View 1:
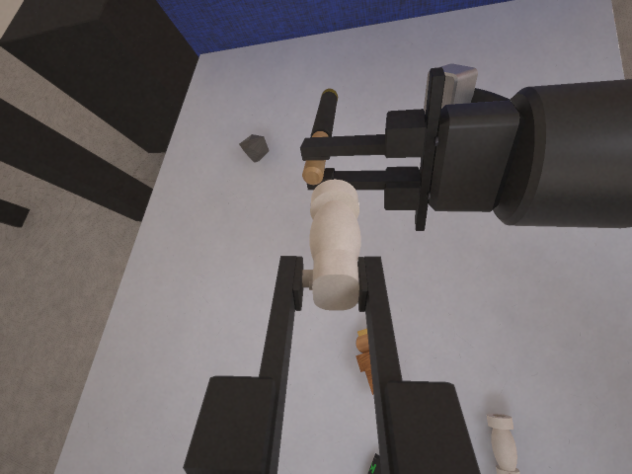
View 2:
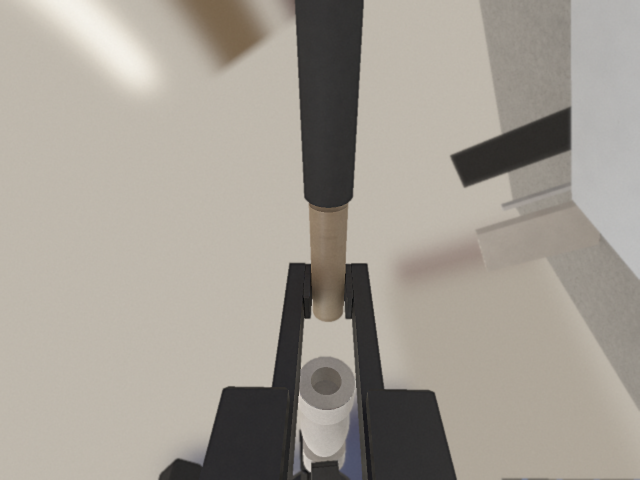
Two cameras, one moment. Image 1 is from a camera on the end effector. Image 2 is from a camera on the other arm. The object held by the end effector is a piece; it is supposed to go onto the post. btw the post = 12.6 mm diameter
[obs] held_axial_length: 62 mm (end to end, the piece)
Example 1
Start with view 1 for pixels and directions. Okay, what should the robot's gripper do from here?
Tilt the piece's back end 3.6 degrees left and 2.2 degrees away from the camera, pivoting on its leading end. Shift the piece 14.2 mm left and 4.5 mm away from the camera. Then slide it straight on.
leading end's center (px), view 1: [334, 199]
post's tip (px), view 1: [312, 177]
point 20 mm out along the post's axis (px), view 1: [308, 197]
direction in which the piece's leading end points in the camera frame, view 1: [0.04, -0.66, 0.75]
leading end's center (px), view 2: [326, 380]
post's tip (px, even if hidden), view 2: [328, 313]
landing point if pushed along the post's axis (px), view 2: [326, 344]
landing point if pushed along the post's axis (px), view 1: [337, 175]
